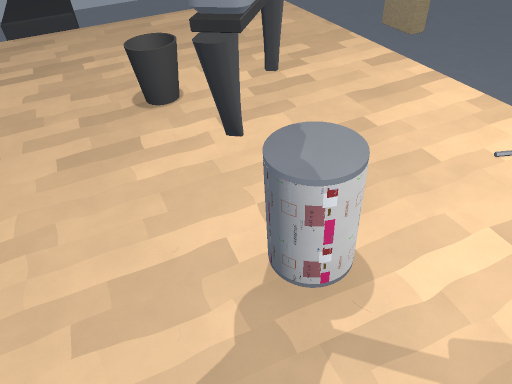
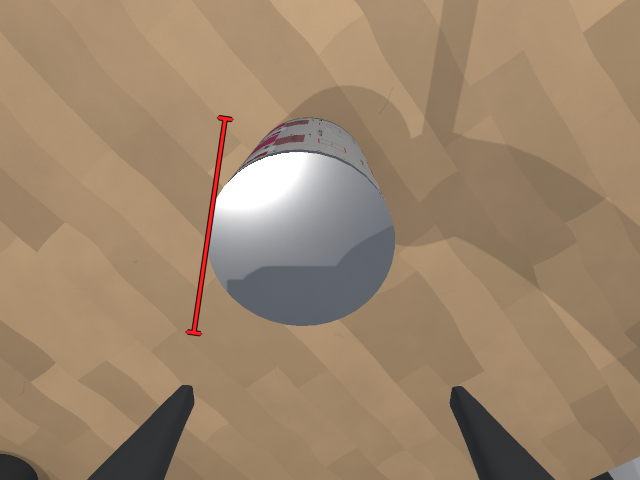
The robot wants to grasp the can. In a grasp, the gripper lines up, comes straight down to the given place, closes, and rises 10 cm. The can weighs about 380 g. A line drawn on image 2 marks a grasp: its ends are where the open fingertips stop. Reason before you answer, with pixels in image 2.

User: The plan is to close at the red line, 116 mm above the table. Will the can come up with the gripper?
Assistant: Open fingertips: (193, 332) and (225, 118)
Way in: clear.
Between the pads: nothing. They close 6 mm short of it.
Answer: No.
